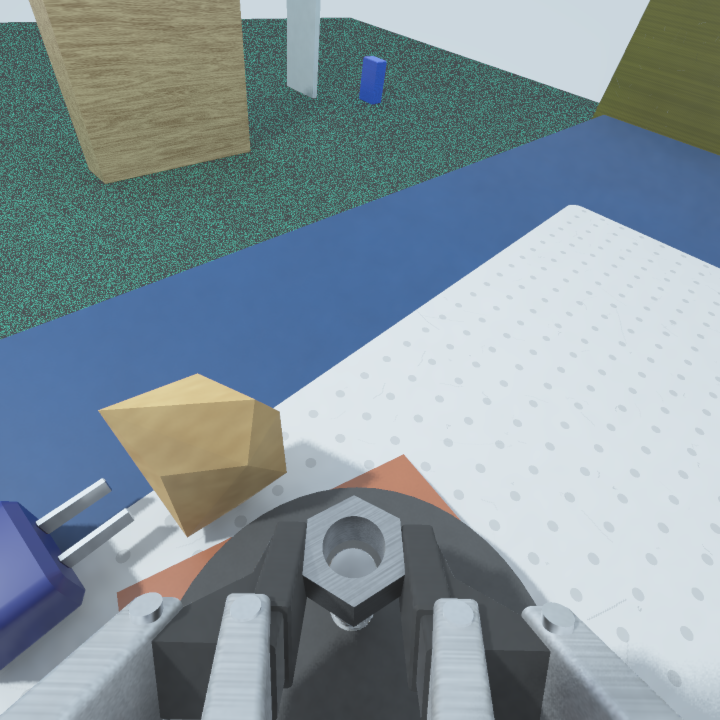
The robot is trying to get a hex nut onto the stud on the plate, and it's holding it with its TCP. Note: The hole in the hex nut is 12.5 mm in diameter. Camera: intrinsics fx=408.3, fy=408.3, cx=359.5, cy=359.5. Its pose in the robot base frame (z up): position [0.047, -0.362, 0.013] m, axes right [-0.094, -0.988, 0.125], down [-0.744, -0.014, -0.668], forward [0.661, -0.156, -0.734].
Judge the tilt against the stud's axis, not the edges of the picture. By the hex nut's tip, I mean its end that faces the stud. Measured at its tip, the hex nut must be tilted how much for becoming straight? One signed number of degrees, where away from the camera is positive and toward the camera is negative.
-2°
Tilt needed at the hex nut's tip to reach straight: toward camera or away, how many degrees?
Toward, 2°
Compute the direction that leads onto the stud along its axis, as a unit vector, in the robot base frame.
[-0.19, -0.09, -0.98]
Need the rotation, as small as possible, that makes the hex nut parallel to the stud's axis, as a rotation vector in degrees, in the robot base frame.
[0, 2, 0]
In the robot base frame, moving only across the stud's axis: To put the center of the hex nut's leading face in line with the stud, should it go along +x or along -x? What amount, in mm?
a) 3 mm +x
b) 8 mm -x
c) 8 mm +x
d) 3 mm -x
a
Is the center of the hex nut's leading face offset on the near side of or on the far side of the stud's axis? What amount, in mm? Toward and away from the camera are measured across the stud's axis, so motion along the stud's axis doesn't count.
near side, 3 mm
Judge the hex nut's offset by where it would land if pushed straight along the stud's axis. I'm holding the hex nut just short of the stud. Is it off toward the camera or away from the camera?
It's off toward the camera.
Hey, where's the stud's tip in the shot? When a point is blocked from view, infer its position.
[352, 571]
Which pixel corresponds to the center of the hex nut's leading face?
[353, 568]
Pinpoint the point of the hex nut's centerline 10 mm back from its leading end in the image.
[353, 545]
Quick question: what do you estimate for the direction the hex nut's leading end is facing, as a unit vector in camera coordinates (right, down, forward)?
[-0.01, 0.77, 0.63]
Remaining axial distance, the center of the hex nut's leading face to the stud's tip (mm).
8 mm
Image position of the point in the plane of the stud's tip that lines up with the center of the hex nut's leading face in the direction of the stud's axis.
[353, 585]
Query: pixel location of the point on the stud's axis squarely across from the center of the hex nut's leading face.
[352, 554]
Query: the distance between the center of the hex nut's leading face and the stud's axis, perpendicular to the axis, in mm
3 mm
